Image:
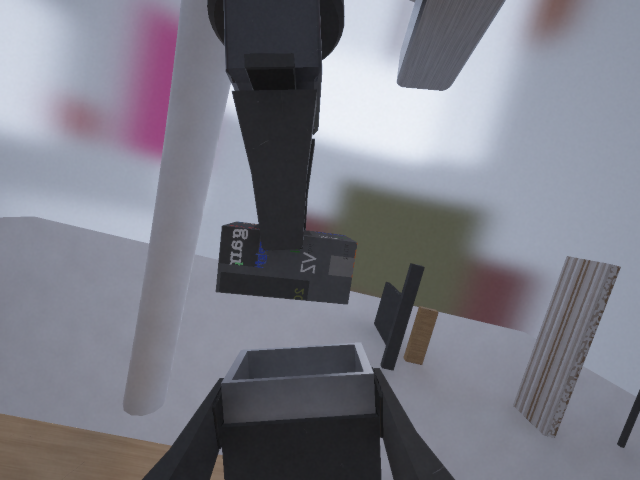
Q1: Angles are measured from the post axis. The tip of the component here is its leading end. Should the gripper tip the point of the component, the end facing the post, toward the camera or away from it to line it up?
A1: Toward the camera
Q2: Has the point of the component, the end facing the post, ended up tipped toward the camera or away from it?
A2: Away from it
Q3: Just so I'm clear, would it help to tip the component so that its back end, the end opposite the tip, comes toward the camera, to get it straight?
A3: No
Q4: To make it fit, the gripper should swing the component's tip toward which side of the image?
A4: Right
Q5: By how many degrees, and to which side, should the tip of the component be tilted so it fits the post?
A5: 10° to the right
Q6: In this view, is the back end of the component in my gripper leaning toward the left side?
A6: No
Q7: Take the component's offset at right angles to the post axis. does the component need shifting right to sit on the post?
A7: yes
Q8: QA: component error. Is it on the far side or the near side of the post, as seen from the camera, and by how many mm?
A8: Far side, 30.9 mm
